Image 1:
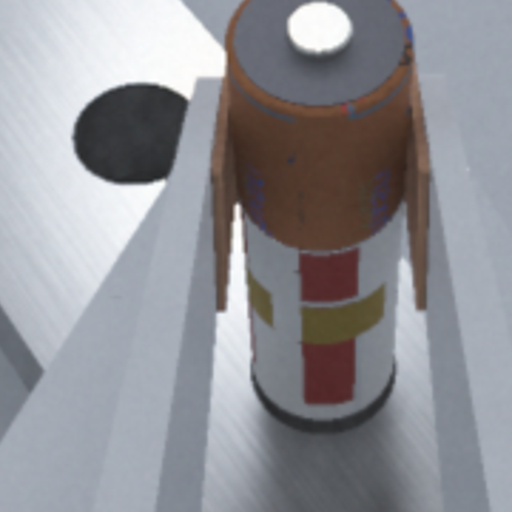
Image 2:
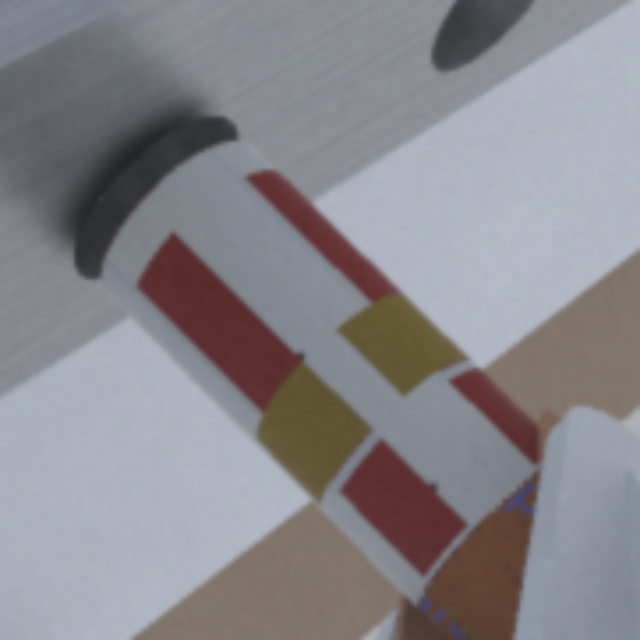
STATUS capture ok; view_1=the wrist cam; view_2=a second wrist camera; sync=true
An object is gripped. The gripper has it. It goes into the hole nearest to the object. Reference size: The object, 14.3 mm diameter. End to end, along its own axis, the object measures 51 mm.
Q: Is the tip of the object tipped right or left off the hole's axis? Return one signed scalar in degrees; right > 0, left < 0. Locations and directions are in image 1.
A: 0
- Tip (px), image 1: (322, 356)
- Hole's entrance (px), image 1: (323, 367)
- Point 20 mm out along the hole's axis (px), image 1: (322, 261)
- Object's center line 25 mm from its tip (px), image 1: (321, 220)
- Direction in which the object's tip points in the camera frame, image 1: [0.01, 0.60, 0.80]
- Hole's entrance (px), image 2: (157, 199)
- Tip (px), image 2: (177, 217)
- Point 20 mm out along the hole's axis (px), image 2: (358, 399)
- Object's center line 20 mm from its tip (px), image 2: (378, 416)
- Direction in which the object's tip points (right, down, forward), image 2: [-0.70, -0.70, 0.14]
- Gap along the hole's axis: 1.8 mm
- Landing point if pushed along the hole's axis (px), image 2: (159, 199)
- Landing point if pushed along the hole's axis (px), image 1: (322, 365)
